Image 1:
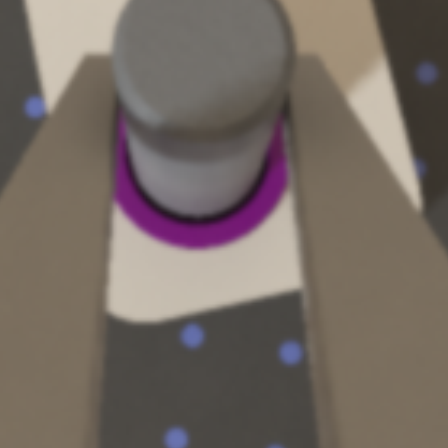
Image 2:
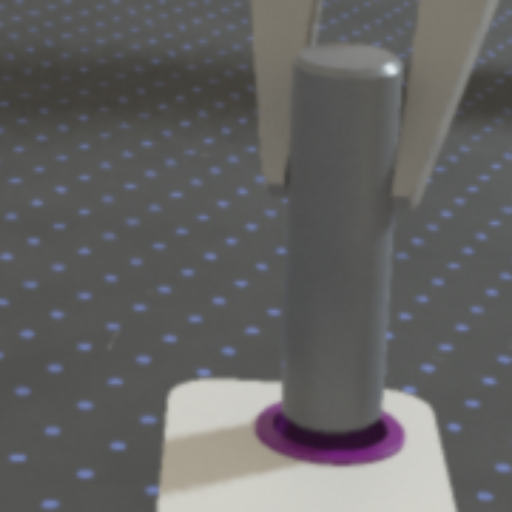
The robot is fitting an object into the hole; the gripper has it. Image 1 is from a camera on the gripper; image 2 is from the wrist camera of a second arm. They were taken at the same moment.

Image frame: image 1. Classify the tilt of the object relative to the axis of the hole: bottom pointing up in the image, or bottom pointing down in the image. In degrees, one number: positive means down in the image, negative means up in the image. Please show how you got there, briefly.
Bottom at (196, 150)
50 mm back along its center line: (201, 80)
If it were straight, that would be at (185, 103)
The difference has a component of 23.4 px up in the image
At about 9.21 px/mm, that's 23.4 / 9.21 = 2.5 mm
Its back end leans asin(2.5 / 50) = 3° that way, so its bottom points down in the image
Answer: +3
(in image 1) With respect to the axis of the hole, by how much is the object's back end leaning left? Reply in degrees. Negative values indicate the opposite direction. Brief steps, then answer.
Bottom at (196, 150)
50 mm back along its center line: (201, 80)
If it were straight, that would be at (185, 103)
The difference has a component of 16.3 px right
At about 9.17 px/mm, that's 16.3 / 9.17 = 1.8 mm
Its back end leans asin(1.8 / 50) = 2° that way, so its bottom points left
Answer: -2
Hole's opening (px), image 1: (197, 150)
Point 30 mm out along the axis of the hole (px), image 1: (191, 125)
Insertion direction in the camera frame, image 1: [0.04, 0.25, 0.97]
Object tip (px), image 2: (331, 413)
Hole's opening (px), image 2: (330, 426)
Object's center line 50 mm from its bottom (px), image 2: (343, 149)
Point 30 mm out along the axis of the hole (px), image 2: (344, 270)
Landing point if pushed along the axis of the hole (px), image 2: (330, 425)
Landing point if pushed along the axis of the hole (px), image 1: (197, 151)
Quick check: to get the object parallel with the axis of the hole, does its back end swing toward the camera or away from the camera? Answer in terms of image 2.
Away
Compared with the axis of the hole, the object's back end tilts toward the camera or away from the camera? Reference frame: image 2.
Toward
